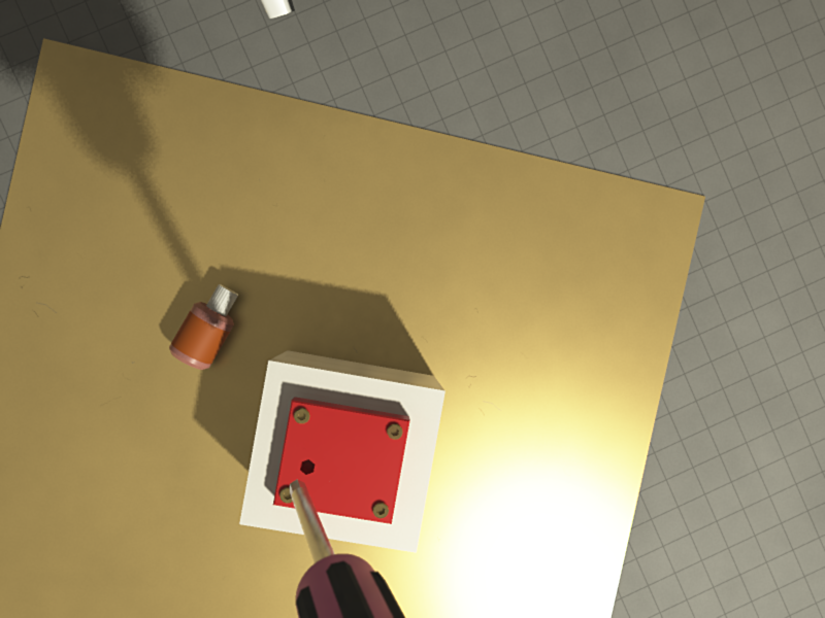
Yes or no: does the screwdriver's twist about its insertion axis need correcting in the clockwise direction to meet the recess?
Yes
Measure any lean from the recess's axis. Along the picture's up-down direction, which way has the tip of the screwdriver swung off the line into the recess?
Upward
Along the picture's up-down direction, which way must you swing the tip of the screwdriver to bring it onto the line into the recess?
Downward
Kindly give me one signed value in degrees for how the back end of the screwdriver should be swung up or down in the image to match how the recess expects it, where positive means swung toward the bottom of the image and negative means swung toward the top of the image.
-3°
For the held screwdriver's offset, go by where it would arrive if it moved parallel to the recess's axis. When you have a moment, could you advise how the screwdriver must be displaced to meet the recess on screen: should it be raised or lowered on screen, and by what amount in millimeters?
Lowered, 0.8 mm
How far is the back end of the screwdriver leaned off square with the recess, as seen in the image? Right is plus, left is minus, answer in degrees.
13°
